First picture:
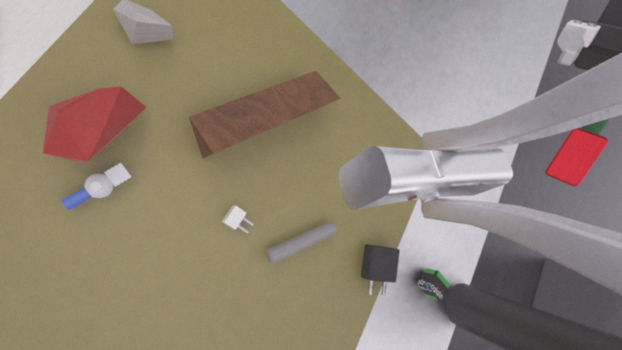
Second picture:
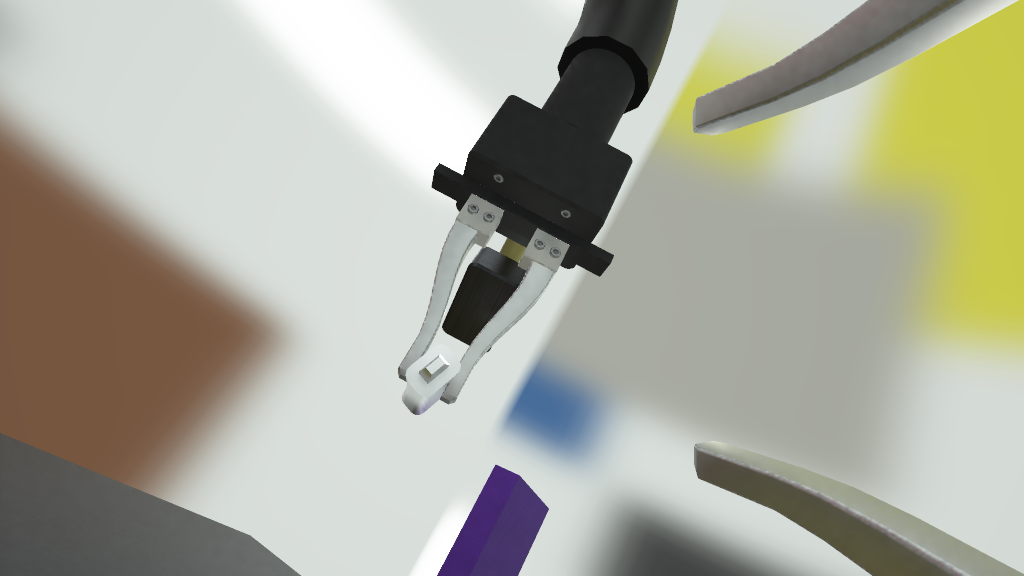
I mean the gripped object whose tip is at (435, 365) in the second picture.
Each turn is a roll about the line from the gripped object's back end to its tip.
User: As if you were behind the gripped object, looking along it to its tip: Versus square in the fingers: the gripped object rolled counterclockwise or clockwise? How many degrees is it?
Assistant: Counterclockwise, 21 degrees
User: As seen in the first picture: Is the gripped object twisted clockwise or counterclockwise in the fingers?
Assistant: Counterclockwise
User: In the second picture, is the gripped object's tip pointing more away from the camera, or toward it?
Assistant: Toward
